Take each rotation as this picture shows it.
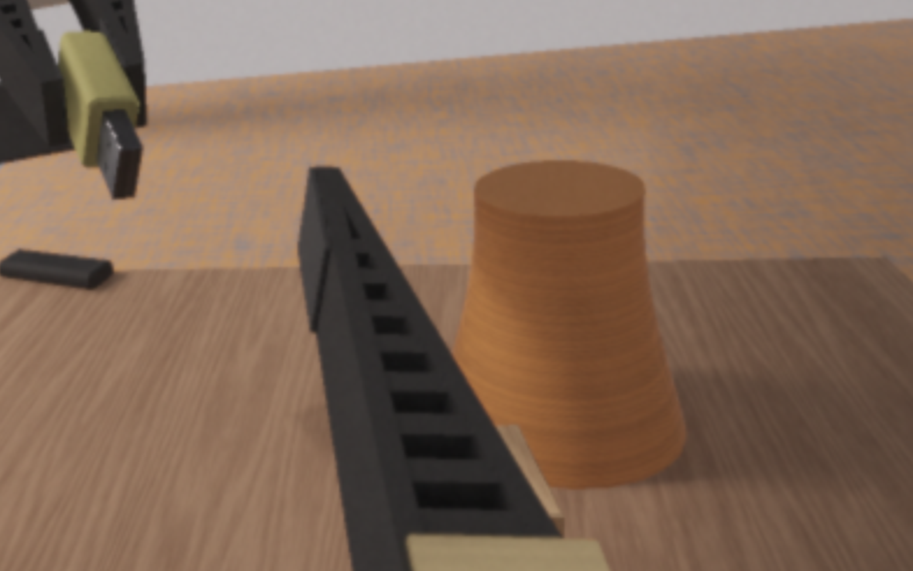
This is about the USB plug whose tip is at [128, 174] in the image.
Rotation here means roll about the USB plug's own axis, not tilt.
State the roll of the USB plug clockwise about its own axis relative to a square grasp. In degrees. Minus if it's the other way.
10
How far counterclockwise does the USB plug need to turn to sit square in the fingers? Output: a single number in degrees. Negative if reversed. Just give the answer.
10
